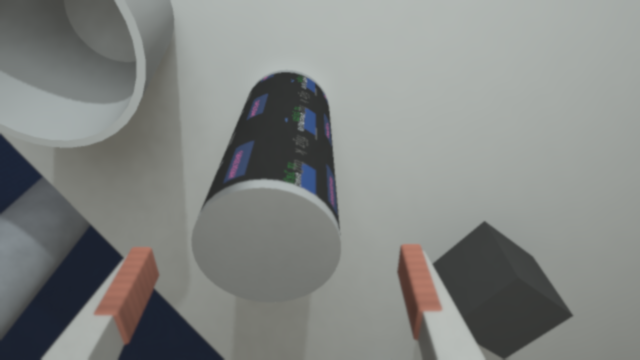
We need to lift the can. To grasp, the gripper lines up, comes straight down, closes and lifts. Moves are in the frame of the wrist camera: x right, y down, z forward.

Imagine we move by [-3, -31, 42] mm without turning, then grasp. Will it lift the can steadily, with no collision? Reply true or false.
false
